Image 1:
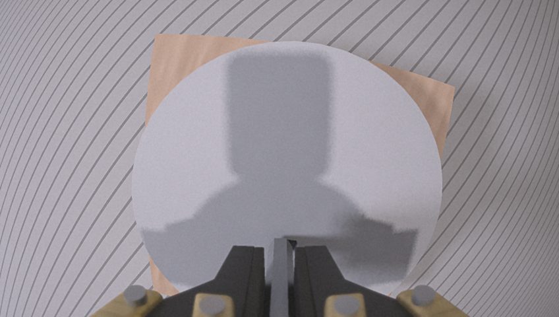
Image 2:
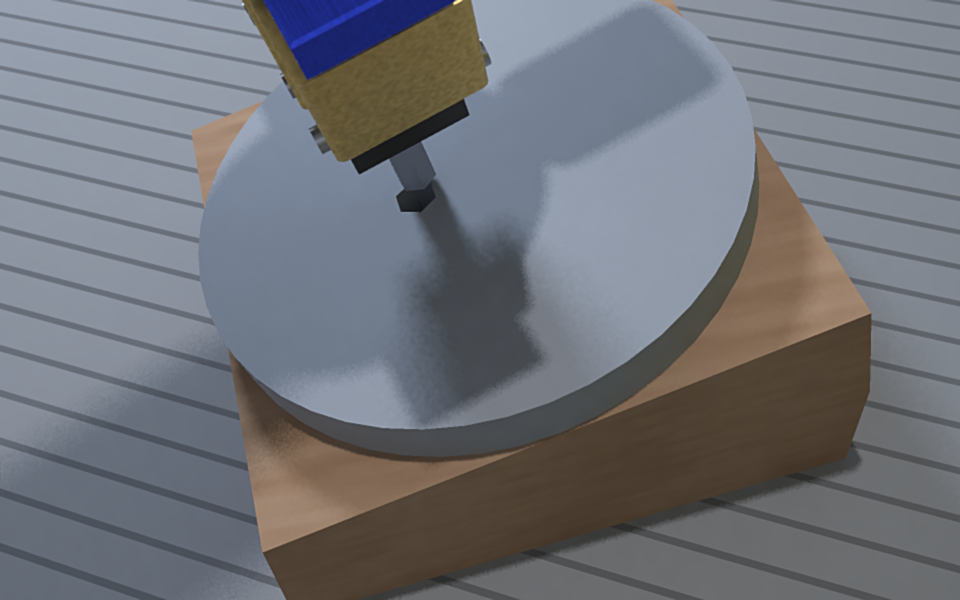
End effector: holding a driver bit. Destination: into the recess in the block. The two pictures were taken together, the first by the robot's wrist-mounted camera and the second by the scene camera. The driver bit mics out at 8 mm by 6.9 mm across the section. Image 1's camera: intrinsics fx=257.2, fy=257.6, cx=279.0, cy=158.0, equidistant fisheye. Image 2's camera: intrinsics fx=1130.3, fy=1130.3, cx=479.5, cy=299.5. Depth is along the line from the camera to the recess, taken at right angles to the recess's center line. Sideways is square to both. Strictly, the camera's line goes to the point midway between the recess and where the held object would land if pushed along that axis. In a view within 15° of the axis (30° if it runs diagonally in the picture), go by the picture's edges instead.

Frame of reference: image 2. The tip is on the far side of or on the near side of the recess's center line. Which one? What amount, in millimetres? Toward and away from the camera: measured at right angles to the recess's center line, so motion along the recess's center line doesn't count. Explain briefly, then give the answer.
Image 2: tip at (418, 178), recess at (415, 197)
Image 1: tip at (280, 246), recess at (288, 248)
Let g be the gap along the axis, d the offset away from image 2's camera, and s the offset to the right in image 2
s ≈ 2.1 mm
In image 2 it looks 3.1 mm out along the axis: 0.69 g + 0.72 d = 3.1
In image 1 it looks -2.5 mm across the axis (right is positive): -0.99 d + 0.12 s = -2.5
Solving: g = 1.6 mm, d = 2.8 mm
So: Far side, 2.8 mm

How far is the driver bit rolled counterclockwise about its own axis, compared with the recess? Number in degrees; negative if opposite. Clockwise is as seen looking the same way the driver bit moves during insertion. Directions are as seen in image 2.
9

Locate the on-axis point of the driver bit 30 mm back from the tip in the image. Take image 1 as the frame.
(279, 311)

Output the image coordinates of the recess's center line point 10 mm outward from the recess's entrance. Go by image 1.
(289, 266)

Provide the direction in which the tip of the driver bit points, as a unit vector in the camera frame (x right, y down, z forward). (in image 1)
[0.01, -0.23, 0.97]

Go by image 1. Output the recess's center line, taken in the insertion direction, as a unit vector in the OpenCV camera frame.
[0.00, -0.24, 0.97]

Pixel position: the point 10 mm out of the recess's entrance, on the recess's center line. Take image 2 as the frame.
(399, 164)

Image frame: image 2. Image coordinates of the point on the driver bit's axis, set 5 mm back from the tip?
(410, 161)

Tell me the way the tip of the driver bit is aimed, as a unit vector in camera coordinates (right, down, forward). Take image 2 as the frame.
[0.27, 0.56, 0.78]

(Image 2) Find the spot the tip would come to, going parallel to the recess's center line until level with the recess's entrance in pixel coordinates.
(420, 183)

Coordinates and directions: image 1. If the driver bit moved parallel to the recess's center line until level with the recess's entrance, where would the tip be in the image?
(280, 243)

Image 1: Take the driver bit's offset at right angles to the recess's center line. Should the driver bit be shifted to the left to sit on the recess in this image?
No

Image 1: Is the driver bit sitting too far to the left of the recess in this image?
Yes
